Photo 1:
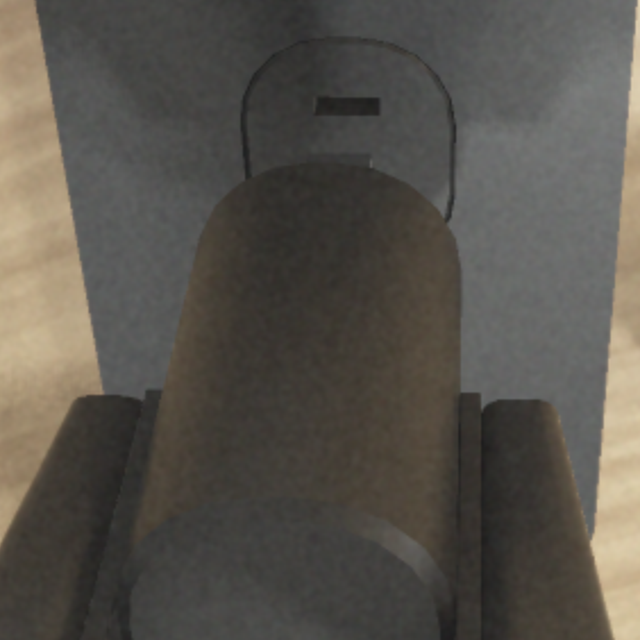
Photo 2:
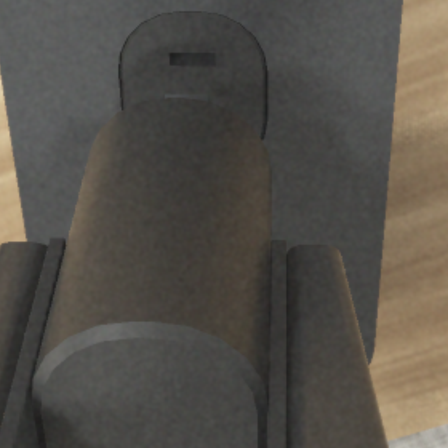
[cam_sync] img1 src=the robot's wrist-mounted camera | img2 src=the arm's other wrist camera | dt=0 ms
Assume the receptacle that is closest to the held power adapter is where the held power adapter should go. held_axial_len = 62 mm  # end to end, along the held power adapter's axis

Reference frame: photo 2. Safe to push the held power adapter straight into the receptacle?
Yes. It's lined up and straight, so guide it straight in.
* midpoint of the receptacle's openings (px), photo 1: (349, 159)
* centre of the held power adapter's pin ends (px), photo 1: (342, 212)
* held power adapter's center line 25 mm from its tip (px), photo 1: (324, 360)
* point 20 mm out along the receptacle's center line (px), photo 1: (336, 264)
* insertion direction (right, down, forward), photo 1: [0.02, -0.65, 0.76]
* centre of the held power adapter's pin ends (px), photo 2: (189, 135)
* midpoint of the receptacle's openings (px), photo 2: (193, 96)
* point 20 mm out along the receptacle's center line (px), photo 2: (185, 166)
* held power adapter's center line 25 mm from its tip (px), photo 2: (176, 235)
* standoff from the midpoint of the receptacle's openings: 11.0 mm
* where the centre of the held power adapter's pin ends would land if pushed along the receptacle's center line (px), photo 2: (193, 98)
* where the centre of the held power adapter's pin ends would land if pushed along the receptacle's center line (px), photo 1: (349, 156)
